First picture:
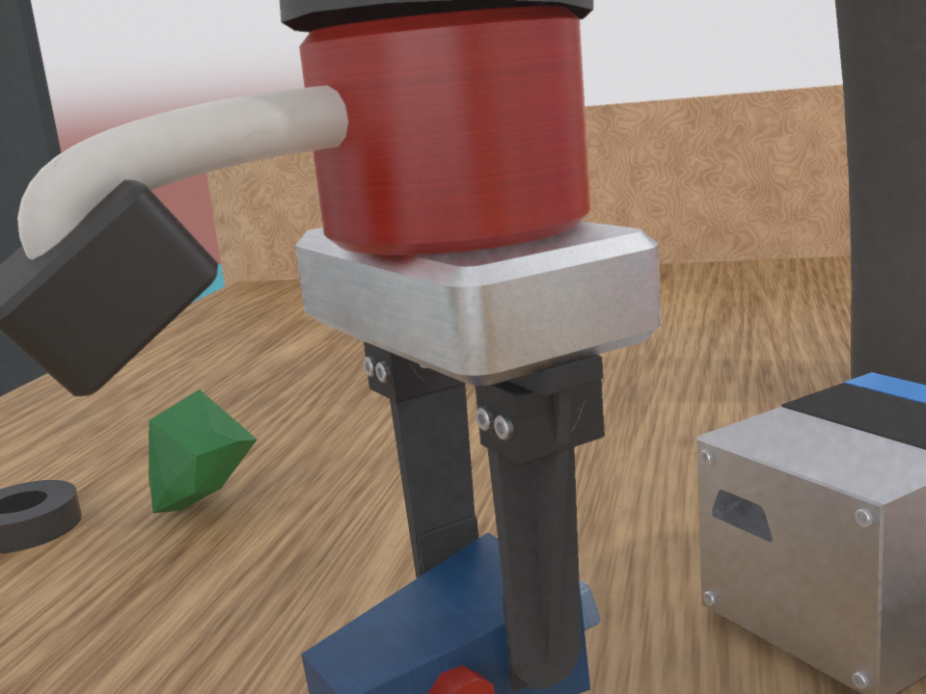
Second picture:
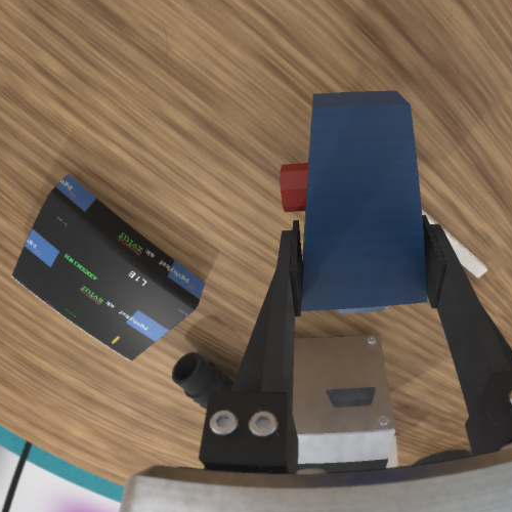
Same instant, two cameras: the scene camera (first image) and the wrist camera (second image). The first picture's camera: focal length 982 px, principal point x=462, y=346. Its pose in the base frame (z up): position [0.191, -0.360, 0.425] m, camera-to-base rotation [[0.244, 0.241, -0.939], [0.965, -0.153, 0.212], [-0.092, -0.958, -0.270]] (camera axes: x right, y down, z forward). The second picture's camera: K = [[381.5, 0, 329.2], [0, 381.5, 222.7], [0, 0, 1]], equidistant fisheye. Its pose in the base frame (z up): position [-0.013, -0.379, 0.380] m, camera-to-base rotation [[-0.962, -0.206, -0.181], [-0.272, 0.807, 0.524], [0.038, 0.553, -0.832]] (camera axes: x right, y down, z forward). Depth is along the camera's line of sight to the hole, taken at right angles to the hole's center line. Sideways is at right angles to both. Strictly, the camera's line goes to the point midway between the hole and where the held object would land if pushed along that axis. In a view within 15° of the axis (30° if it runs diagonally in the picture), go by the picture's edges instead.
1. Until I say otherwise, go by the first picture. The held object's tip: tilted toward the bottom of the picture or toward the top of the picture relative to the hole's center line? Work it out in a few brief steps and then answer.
Tip at x=572, y=589
50 mm back along its center line: x=429, y=659
If it were straight, that would be at x=427, y=651
The difference has a component of 8.6 px toward the bottom of the picture
At about 3.79 px/mm, that's 8.6 / 3.79 = 2.3 mm
Its tail end leans asin(2.3 / 50) = 3° that way, so its tip points toward the top of the picture
Answer: up

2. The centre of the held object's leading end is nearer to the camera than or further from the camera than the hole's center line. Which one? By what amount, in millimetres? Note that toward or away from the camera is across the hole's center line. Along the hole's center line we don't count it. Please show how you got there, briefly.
The first picture: tip at x=572, y=589, hole at x=740, y=513
The second picture: tip at x=360, y=303, hole at x=351, y=397
Let g be the gap along the axis, d the offset away from the first picture's camera, and s the offset downward in the first picture
s ≈ 1.6 mm
In the first picture it looks 54.4 mm out along the axis: 0.76 g + 0.65 d = 54.4
In the second picture it looks 2.2 mm across the axis (right is positive): 0.75 d - 0.66 s = 2.2
Solving: g = 67.9 mm, d = 4.3 mm
Answer: further, 4.3 mm

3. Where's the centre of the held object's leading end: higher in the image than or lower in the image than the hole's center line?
lower
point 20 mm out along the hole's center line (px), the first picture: x=696, y=532
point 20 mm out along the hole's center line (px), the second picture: x=352, y=377
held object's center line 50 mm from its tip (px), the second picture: x=360, y=191
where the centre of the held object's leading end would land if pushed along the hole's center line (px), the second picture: x=356, y=391
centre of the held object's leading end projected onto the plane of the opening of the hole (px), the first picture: x=735, y=521
